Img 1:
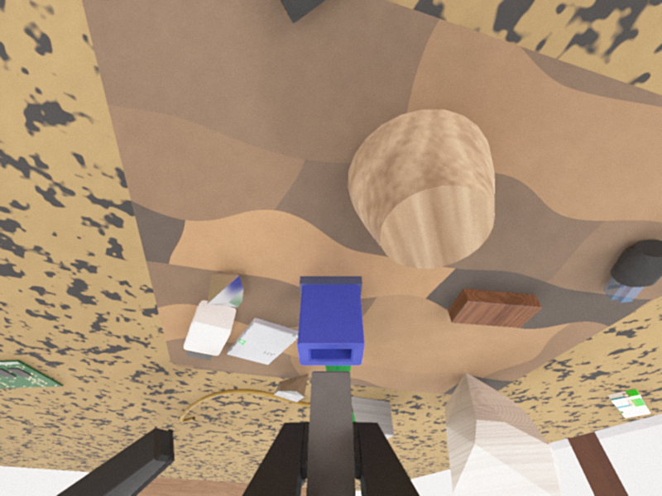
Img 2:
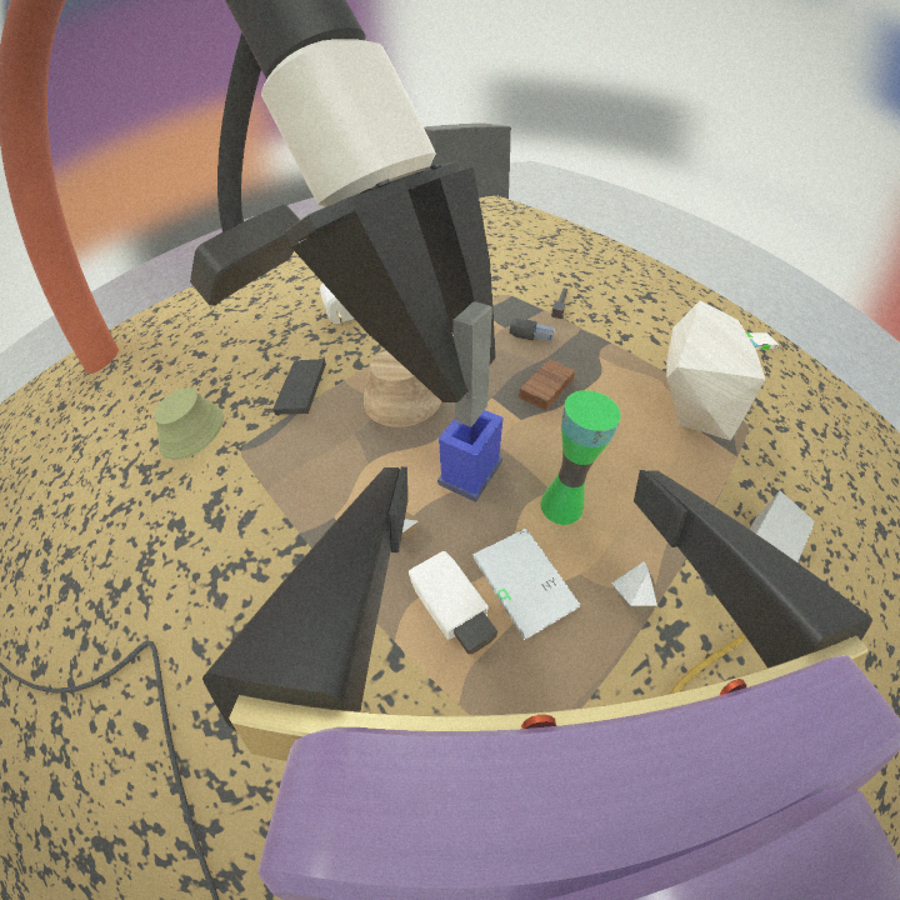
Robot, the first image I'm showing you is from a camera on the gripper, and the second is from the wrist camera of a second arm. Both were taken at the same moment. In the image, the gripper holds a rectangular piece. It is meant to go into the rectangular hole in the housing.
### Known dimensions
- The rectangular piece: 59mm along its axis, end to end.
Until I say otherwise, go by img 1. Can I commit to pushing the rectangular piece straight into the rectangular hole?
Yes. It's lined up and straight, so push it straight in.
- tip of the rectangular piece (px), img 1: (330, 374)
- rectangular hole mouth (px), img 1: (330, 355)
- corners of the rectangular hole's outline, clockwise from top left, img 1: (309, 349), (352, 349), (350, 360), (310, 360)
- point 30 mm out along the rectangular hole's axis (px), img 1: (330, 426)
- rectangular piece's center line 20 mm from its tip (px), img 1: (330, 423)
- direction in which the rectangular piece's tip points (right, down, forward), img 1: [0.00, -0.71, 0.71]
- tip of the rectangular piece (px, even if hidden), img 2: (471, 414)
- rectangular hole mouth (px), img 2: (471, 427)
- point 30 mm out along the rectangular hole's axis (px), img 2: (472, 382)
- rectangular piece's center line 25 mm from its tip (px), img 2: (472, 375)
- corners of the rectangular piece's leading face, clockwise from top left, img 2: (472, 403), (484, 408), (470, 426), (458, 421)
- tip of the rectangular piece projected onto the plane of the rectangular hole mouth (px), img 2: (471, 427)
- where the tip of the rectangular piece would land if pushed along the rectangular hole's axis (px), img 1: (330, 355)

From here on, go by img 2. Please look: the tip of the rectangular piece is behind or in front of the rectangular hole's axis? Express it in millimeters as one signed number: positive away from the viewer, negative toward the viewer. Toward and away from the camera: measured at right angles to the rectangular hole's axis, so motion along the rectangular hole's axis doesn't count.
0.1

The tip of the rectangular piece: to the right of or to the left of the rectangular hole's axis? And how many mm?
0.2 mm left
